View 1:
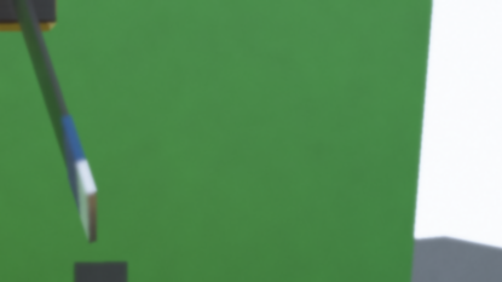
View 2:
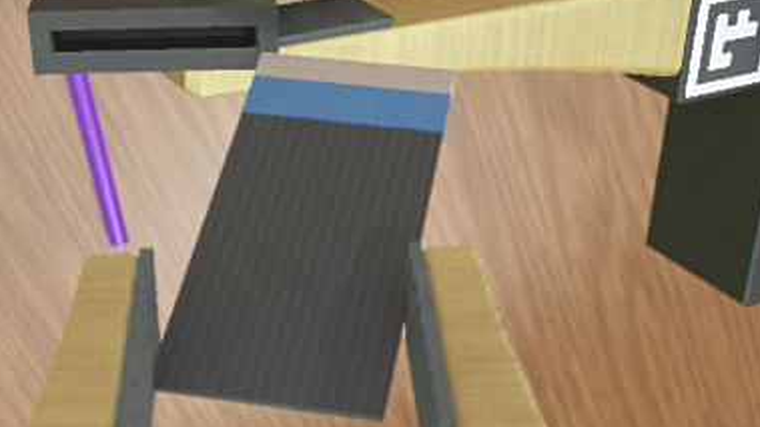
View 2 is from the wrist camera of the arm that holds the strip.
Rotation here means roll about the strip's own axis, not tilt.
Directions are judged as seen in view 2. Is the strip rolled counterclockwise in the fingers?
yes

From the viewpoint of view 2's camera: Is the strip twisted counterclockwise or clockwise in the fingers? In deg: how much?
counterclockwise, 2°

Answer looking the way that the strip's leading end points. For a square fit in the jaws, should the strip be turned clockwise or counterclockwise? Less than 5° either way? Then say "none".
none

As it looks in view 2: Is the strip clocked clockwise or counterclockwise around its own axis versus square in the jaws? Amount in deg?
counterclockwise, 2°
